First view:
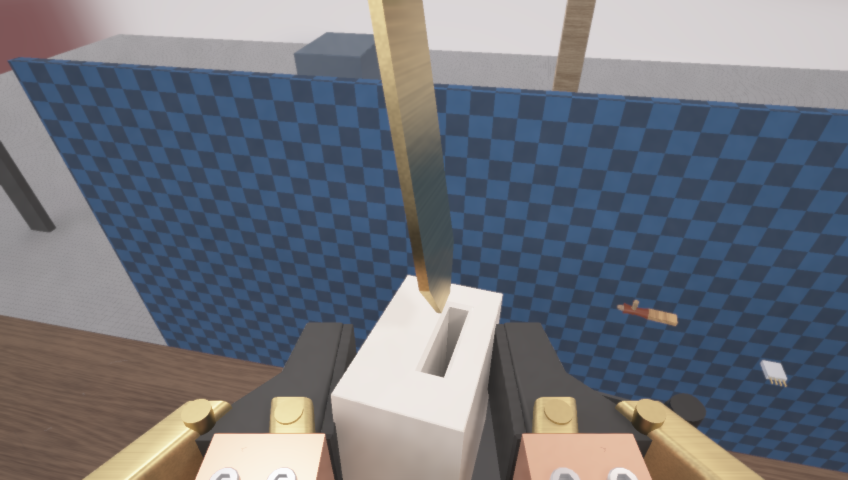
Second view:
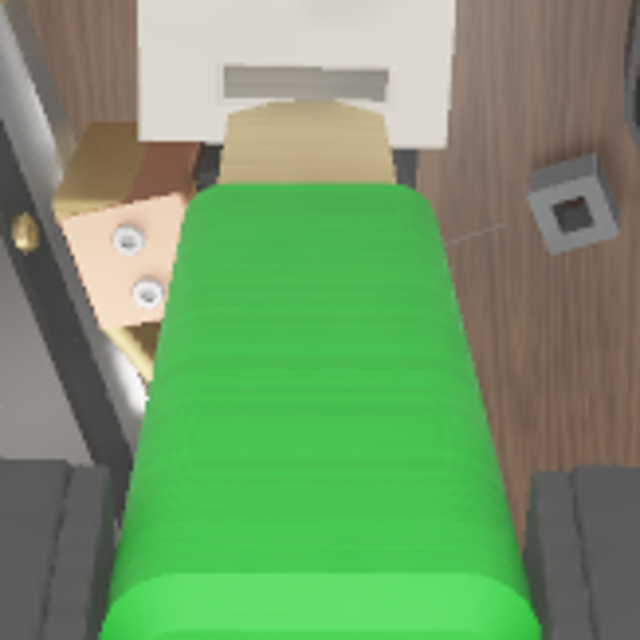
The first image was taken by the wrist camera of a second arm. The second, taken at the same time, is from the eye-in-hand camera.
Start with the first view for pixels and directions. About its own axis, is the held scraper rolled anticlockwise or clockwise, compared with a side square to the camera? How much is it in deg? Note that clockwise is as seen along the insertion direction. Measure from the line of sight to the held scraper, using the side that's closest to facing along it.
Clockwise, 19 degrees
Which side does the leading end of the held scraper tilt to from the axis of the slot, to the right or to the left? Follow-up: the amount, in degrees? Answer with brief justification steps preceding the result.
Leading end at (443, 302)
30 mm back along its center line: (419, 139)
If it were straight, that would be at (453, 140)
The difference has a component of 34.8 px to the left
At about 6.59 px/mm, that's 34.8 / 6.59 = 5.3 mm
Its back end leans asin(5.3 / 30) = 10° that way, so its leading end points to the right
Answer: Right, 10 degrees
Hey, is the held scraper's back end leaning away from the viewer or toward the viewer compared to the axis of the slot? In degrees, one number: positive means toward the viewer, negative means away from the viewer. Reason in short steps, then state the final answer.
If it were straight, the held scraper would be seen about 54° from end-on
It's seen about 57° from end-on
Its back end leans 57 - 54 = 3° away from the viewer, so its leading end points toward the viewer
Answer: -3
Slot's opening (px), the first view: (447, 335)
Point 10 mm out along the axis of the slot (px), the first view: (450, 292)
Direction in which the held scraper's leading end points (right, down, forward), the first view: [0.14, 0.89, 0.43]
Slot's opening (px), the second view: (305, 86)
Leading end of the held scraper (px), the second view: (305, 104)
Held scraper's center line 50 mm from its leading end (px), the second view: (308, 242)
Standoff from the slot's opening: 7.5 mm
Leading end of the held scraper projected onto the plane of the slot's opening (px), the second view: (305, 78)
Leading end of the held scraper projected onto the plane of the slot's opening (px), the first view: (441, 334)
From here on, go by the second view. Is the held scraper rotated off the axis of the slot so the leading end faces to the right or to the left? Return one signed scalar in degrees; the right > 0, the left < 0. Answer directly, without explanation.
0
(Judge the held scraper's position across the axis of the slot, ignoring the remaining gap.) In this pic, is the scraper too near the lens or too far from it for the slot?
Too near
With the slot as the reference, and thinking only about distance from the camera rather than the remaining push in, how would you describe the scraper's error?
Closer to the camera than the target
